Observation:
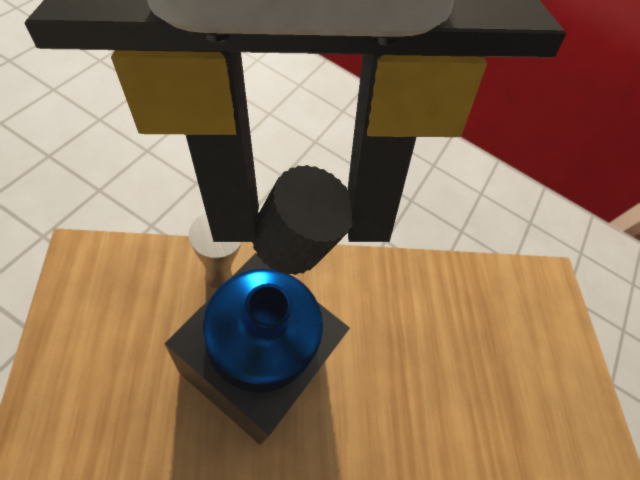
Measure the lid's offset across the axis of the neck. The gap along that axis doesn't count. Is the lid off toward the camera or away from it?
away
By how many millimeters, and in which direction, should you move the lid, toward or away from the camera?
10 mm toward the camera
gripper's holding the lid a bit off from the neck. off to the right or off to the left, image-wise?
to the right
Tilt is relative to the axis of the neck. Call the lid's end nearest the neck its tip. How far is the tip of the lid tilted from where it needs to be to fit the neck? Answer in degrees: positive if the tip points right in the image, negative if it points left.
-12°
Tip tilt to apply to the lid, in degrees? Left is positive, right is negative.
-12°
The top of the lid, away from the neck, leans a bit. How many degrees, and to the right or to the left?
12° to the right
